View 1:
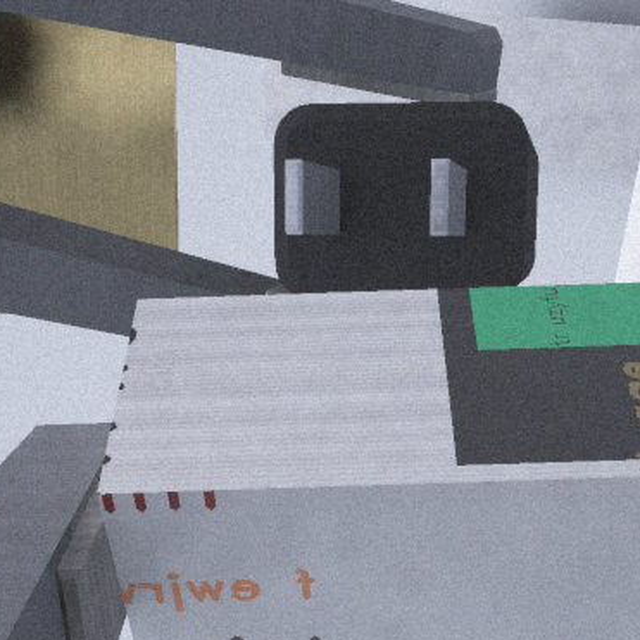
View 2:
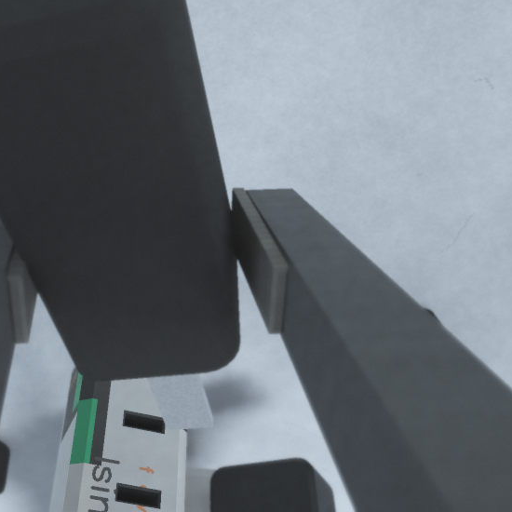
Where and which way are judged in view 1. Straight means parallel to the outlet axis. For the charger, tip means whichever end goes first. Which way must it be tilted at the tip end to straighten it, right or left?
right
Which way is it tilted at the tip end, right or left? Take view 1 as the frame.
left
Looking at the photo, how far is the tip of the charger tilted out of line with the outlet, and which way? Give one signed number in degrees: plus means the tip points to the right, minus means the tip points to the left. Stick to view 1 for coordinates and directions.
-10°
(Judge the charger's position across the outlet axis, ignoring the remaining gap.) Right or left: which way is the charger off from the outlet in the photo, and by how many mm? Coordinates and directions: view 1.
Right, 2.5 mm
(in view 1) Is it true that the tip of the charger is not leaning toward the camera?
No
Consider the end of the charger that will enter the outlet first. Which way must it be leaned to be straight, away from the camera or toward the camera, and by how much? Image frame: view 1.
Away from the camera, 31°
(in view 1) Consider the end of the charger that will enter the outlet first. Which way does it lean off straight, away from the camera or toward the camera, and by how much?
Toward the camera, 31°
